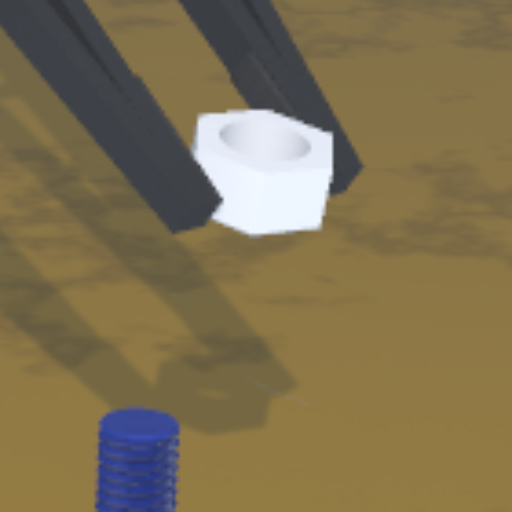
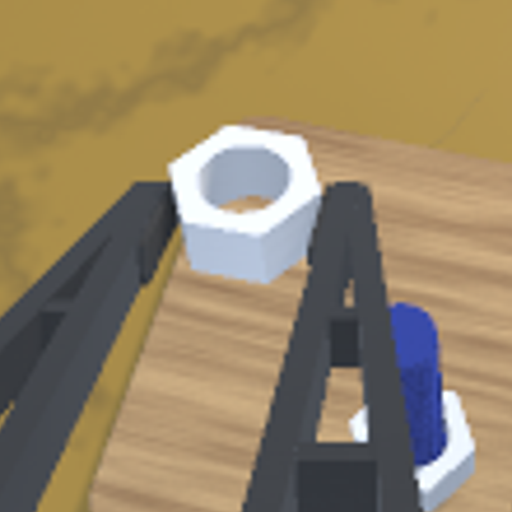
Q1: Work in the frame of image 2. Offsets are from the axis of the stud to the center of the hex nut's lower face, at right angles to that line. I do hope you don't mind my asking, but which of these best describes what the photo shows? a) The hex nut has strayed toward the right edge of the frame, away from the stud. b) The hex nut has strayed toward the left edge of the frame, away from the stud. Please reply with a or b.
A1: b

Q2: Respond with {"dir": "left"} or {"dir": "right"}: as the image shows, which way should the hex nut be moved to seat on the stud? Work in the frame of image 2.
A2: {"dir": "right"}

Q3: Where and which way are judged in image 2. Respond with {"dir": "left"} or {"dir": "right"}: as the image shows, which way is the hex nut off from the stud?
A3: {"dir": "left"}

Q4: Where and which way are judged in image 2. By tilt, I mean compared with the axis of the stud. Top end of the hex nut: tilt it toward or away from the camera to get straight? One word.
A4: toward

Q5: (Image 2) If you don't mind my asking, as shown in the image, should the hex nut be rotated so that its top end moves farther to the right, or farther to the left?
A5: Its top end should move 2.7° farther to the left.

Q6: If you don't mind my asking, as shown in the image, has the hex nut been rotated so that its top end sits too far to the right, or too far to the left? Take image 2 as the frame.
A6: Its top end sits 2.7° too far to the right.

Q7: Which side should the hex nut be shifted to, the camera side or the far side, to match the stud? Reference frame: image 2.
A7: The camera side, 3 mm.

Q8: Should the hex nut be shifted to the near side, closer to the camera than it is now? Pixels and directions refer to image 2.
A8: Yes
